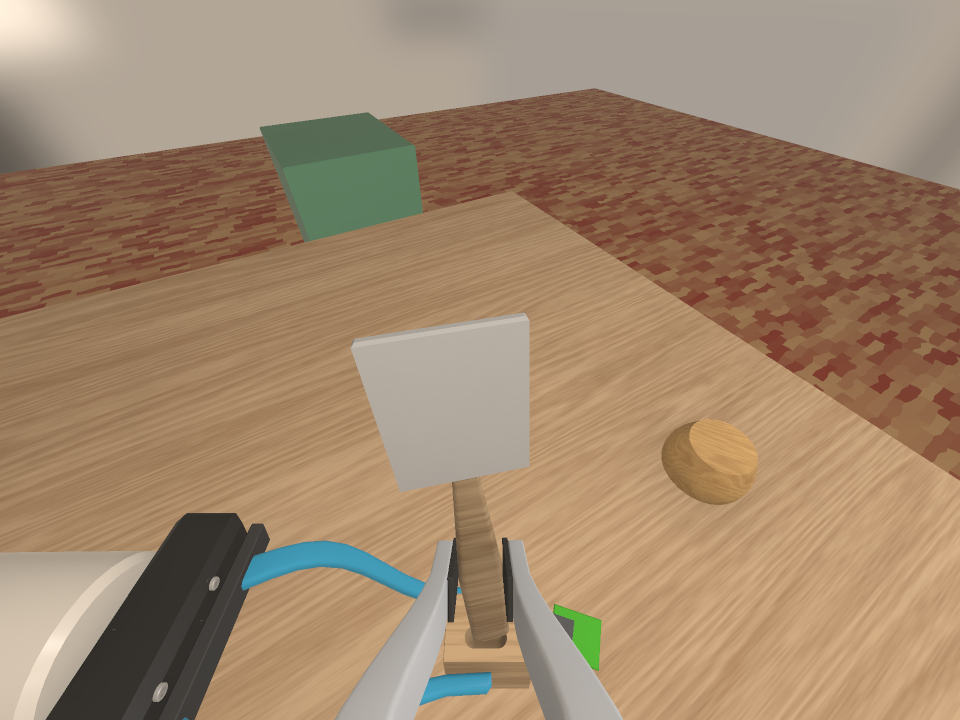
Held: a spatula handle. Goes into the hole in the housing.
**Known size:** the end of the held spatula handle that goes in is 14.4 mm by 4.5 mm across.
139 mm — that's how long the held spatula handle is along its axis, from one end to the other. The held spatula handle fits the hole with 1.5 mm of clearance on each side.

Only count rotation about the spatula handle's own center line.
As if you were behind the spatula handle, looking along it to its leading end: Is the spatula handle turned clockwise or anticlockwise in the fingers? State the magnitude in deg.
Anticlockwise, 10°
